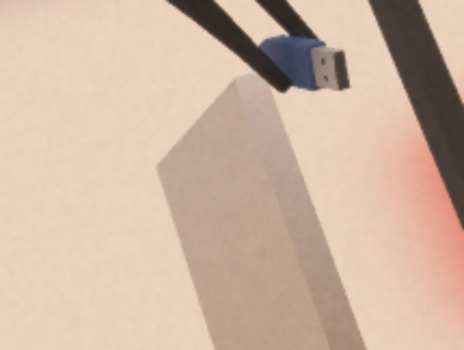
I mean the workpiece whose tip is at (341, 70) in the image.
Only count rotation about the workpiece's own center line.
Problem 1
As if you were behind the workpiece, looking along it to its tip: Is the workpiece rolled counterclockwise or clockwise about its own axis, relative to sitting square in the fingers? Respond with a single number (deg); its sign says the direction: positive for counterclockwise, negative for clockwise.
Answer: +27.8
